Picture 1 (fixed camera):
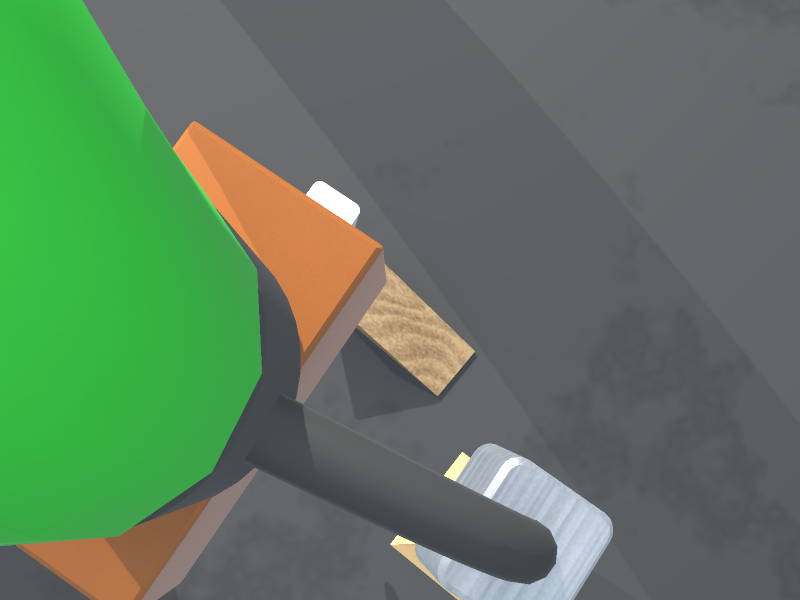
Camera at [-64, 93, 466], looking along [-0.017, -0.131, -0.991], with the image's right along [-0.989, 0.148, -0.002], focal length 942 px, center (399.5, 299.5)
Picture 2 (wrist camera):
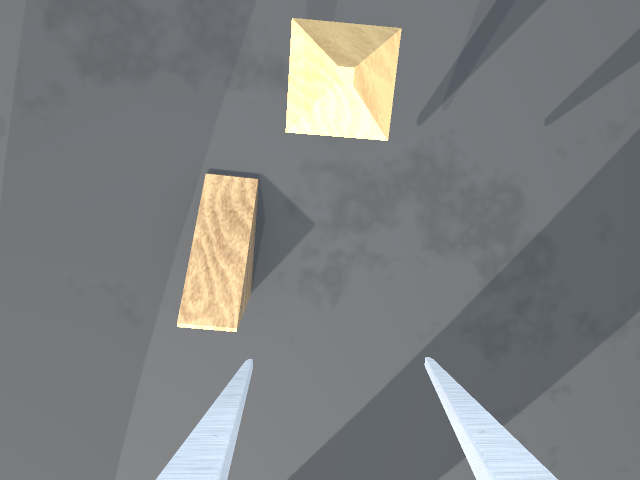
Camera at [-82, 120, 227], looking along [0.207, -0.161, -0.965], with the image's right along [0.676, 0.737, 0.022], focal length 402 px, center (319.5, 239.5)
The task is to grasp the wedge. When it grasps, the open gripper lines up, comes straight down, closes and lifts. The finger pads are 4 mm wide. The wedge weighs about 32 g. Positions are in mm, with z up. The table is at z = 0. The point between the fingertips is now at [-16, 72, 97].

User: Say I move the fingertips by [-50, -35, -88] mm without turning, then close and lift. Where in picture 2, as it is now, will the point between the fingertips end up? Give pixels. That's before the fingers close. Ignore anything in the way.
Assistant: [223, 256]

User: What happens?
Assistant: It's held firmly, and lifts cleanly.
